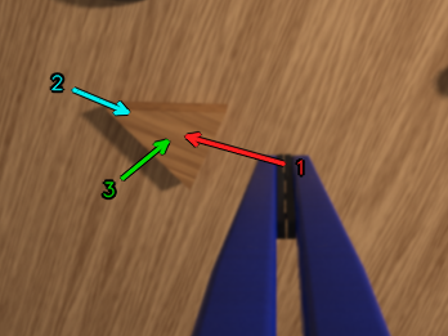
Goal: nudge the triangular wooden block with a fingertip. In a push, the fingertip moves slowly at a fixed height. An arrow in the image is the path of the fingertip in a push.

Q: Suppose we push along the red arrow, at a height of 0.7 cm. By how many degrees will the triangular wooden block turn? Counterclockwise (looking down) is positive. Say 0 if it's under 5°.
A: 0

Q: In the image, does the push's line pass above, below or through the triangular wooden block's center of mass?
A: Through it

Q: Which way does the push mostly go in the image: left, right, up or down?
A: left
